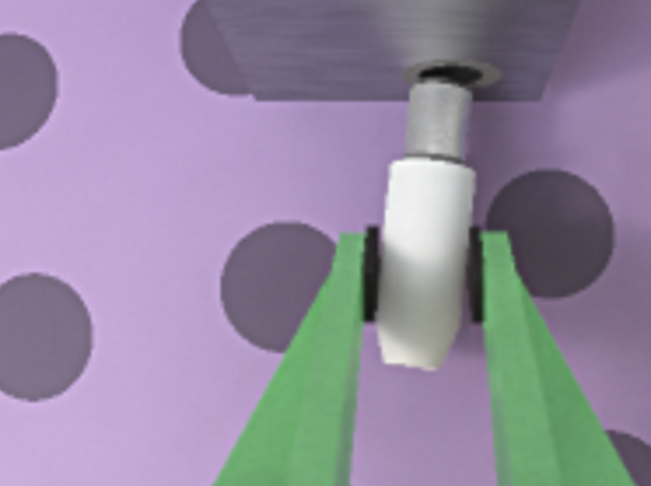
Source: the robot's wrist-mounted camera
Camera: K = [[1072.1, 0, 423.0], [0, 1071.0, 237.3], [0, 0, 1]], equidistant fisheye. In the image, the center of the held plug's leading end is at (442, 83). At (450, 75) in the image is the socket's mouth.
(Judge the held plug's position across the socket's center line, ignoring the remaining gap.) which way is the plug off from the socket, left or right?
left
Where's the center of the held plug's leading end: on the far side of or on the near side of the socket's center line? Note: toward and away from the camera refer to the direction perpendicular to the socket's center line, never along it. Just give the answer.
far side
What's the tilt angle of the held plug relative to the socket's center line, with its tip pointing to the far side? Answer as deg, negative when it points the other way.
-0.2
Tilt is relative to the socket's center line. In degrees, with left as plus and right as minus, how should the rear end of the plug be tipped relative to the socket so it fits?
-6.0°
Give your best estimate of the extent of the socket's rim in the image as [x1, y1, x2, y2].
[418, 65, 483, 84]
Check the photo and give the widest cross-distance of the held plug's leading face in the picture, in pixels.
43 px
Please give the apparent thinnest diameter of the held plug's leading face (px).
13 px
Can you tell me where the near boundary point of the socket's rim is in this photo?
(450, 65)
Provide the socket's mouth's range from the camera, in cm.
16.7 cm
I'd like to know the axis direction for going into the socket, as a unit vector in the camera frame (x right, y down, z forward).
[0.00, -0.99, 0.16]
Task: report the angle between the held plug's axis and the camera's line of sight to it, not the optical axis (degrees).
72.8°
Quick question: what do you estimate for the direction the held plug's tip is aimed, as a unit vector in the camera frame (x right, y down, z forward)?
[0.10, -0.98, 0.15]
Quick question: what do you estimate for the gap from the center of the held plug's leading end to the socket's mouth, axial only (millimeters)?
1 mm
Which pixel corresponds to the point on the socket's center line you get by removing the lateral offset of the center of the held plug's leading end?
(450, 78)
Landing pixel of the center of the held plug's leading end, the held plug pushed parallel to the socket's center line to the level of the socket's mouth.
(442, 80)
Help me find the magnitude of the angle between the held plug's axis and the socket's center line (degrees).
6.0°
